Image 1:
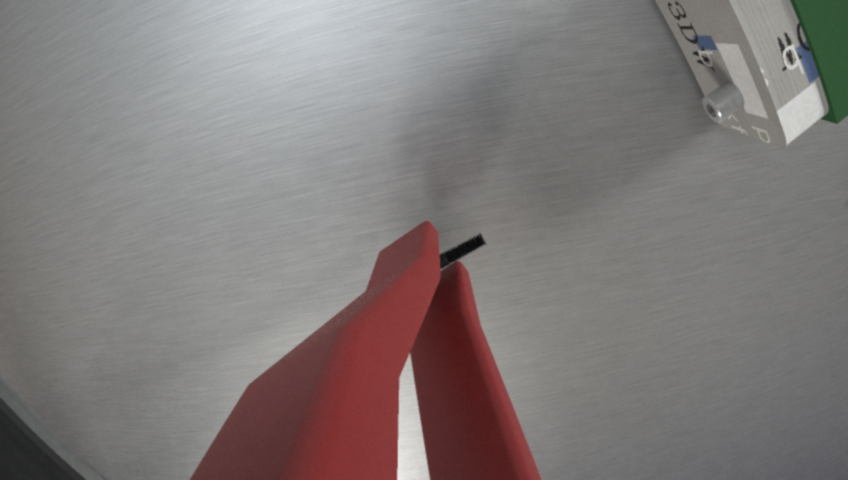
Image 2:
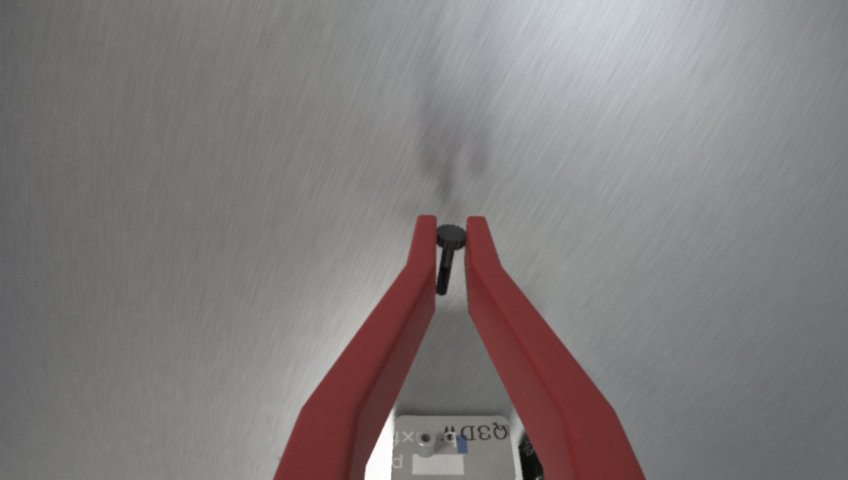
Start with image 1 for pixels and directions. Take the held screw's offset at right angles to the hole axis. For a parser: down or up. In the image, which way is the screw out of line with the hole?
up
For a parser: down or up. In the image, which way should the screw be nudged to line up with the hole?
down
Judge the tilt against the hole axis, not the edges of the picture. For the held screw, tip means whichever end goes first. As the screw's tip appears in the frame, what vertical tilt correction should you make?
Tip tilted up
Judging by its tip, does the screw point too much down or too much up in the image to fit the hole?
down
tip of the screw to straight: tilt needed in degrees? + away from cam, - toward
-4°
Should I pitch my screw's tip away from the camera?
No.
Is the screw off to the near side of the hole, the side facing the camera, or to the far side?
far
